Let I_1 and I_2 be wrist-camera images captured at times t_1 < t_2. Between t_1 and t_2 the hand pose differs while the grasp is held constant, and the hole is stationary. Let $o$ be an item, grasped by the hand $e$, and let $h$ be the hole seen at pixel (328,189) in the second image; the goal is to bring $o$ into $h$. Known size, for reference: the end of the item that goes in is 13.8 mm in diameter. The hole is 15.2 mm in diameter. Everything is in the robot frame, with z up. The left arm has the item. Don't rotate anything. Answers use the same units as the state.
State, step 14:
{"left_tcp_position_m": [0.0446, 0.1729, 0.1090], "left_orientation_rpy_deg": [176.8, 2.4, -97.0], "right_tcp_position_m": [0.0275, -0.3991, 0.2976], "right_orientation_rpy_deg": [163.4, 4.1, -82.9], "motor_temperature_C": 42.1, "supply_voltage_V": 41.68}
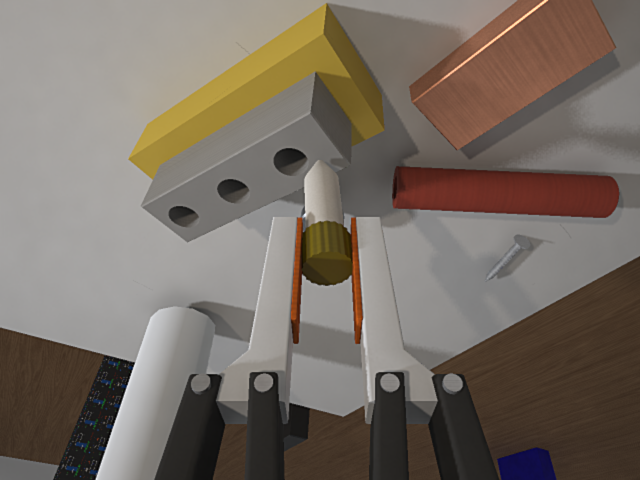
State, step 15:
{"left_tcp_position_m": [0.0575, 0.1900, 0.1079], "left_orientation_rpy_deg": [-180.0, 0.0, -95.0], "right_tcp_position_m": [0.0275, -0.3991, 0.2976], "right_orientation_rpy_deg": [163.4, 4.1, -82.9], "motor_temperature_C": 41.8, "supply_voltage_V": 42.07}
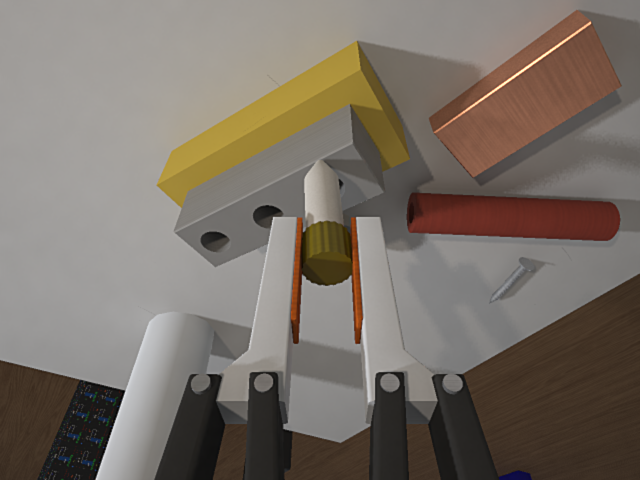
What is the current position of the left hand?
[0.0575, 0.1900, 0.1079]

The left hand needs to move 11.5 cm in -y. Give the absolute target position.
[0.0575, 0.0750, 0.1079]

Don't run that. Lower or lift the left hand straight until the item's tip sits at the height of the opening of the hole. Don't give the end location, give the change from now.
[0.0000, 0.0000, -0.0014]
